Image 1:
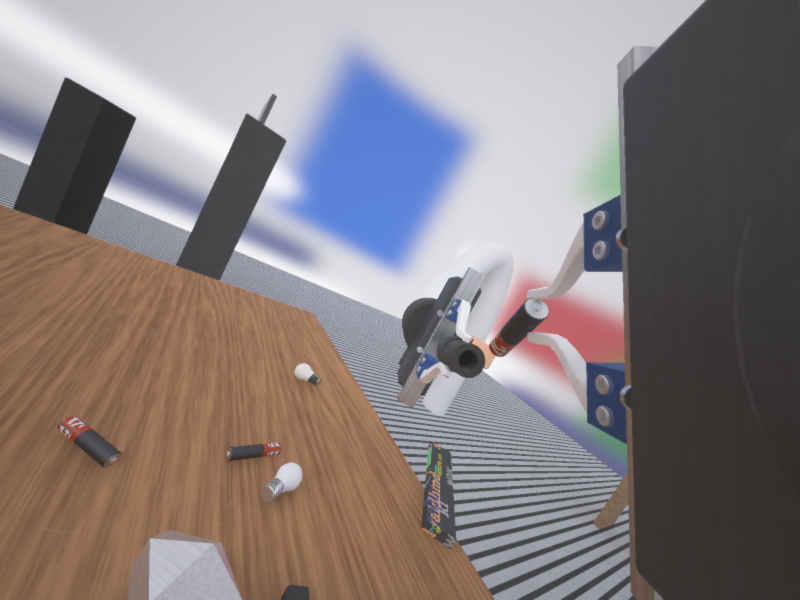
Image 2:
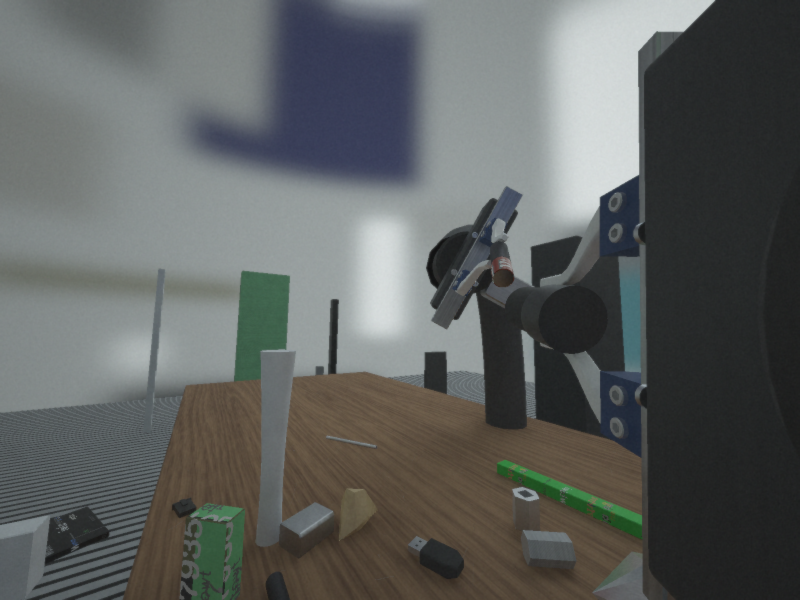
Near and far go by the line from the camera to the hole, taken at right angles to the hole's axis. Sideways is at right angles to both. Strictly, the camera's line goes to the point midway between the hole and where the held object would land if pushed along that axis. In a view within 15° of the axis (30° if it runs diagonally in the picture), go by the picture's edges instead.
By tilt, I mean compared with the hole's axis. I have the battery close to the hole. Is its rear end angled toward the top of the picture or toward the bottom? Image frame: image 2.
Top

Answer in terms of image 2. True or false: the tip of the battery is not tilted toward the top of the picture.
True

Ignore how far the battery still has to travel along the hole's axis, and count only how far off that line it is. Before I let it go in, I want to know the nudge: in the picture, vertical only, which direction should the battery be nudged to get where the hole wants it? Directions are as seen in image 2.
Down

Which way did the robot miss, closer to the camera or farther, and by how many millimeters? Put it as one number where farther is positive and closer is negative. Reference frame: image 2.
-9 mm

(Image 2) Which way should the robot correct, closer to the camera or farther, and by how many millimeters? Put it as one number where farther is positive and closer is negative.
+9 mm

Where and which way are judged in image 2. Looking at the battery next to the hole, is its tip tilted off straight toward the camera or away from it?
Its tip is tilted off toward the camera.
